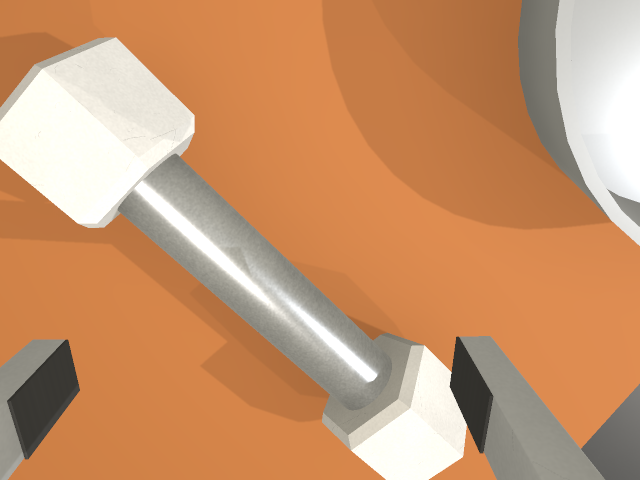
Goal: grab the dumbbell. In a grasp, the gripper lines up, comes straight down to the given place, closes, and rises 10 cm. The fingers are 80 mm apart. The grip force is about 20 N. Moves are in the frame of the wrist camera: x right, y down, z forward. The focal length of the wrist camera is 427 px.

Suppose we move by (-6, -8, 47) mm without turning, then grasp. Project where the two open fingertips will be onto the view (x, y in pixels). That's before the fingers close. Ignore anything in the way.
(141, 296) and (389, 295)

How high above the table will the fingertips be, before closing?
25 mm

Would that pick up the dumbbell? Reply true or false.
false
